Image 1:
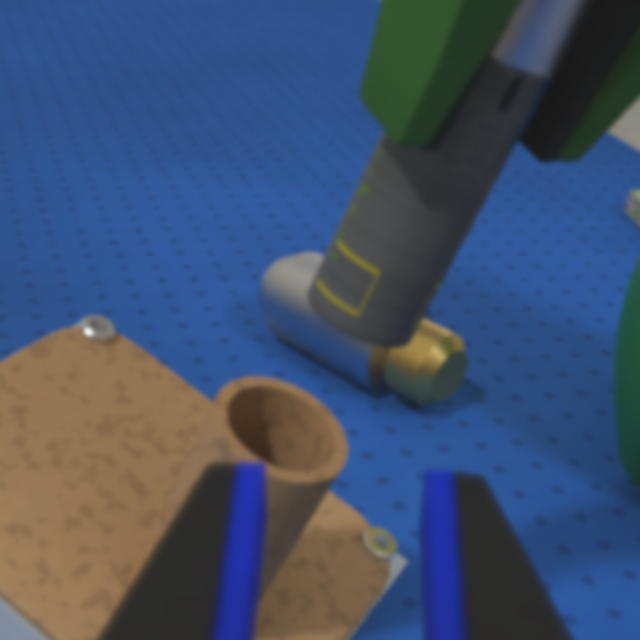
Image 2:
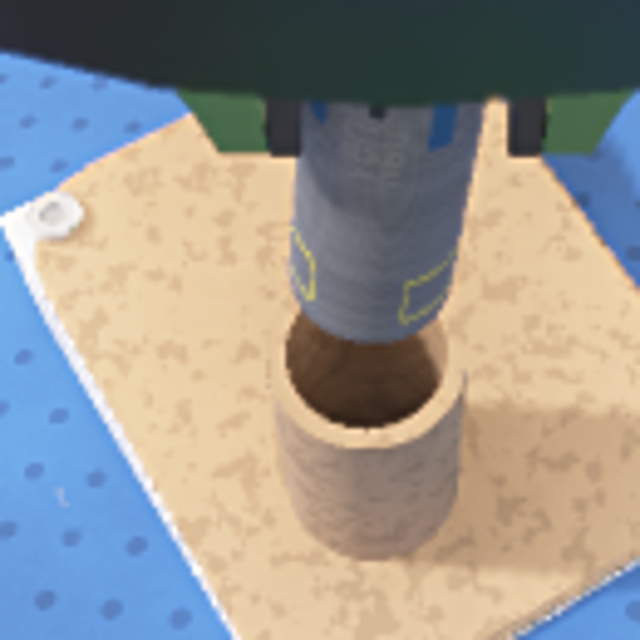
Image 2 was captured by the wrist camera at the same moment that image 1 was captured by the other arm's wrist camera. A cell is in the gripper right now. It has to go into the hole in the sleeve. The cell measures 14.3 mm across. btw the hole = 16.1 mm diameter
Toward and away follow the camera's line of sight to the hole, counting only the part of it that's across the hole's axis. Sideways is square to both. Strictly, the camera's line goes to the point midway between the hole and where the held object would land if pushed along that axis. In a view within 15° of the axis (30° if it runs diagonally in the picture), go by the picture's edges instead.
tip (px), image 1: (358, 317)
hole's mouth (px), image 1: (281, 427)
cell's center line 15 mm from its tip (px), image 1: (410, 212)
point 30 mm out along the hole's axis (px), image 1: (374, 257)
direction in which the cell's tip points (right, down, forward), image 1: [-0.37, 0.81, 0.45]
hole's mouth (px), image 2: (366, 352)
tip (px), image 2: (370, 274)
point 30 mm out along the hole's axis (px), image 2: (360, 214)
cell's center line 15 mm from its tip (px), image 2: (383, 174)
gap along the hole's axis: 22 mm
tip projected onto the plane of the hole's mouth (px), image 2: (374, 368)
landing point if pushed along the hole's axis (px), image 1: (291, 436)
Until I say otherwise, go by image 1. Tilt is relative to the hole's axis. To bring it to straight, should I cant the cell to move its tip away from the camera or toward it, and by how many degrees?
Tip away from the camera, 9°
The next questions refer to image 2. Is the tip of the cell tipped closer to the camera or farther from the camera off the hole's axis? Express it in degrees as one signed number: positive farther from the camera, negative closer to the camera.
-8
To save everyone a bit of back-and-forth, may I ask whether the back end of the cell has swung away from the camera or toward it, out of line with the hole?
Away
